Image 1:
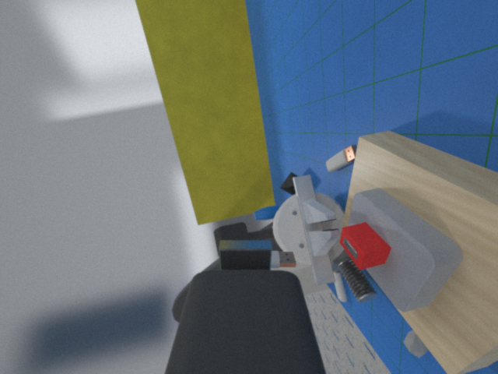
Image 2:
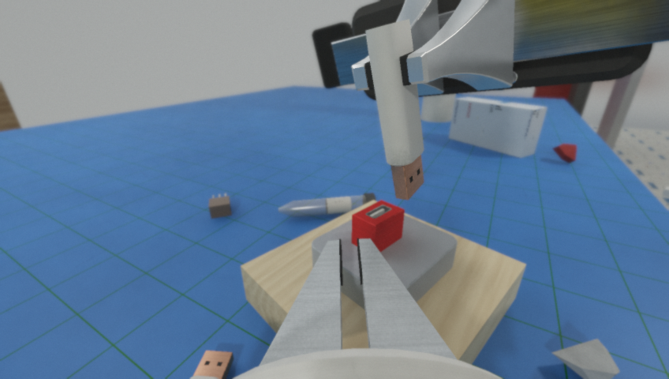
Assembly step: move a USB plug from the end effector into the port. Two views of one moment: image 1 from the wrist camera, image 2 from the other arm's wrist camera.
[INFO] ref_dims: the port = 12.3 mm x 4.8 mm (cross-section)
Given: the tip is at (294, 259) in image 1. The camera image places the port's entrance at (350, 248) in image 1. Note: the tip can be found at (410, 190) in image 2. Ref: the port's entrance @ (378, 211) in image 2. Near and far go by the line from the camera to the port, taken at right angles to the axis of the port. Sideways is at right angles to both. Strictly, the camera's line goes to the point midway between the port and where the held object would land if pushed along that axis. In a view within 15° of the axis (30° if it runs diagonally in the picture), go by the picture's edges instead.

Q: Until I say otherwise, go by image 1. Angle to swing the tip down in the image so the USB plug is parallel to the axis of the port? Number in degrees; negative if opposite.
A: -12.9

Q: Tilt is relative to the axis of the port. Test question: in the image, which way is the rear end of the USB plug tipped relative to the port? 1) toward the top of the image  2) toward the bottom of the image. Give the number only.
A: 1

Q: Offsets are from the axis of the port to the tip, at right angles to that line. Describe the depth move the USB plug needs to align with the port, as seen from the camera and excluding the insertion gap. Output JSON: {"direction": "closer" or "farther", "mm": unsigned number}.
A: {"direction": "closer", "mm": 35}

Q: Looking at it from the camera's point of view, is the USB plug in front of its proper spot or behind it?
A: behind

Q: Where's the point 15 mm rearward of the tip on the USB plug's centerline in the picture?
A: (274, 259)

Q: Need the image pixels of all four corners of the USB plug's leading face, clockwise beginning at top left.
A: (293, 251), (296, 263), (295, 267), (292, 255)

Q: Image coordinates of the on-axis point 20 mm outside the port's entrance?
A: (319, 255)

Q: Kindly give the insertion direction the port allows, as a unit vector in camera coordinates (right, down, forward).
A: [0.97, -0.21, 0.08]

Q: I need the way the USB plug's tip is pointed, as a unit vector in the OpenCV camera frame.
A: [1.00, 0.00, 0.00]

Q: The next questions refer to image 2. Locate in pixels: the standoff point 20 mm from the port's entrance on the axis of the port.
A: (381, 172)

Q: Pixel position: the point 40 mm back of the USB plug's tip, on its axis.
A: (392, 61)

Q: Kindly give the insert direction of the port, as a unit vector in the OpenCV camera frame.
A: [0.01, 0.91, 0.41]

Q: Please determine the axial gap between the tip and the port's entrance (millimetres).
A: 28 mm

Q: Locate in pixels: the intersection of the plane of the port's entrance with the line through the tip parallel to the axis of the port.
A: (402, 258)

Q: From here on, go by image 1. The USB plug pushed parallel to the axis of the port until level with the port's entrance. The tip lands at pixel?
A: (328, 251)

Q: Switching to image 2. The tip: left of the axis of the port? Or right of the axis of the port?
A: right

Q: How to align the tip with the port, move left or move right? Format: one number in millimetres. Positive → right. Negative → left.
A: -11
